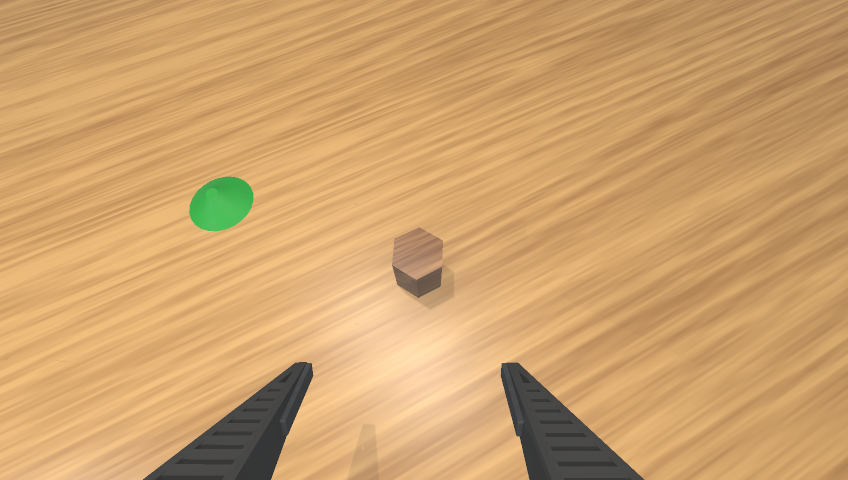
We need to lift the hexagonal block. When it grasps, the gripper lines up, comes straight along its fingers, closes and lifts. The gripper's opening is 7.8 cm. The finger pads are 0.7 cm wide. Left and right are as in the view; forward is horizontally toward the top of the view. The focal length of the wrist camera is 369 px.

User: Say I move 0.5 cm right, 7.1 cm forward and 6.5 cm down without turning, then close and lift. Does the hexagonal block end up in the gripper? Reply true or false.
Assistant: true
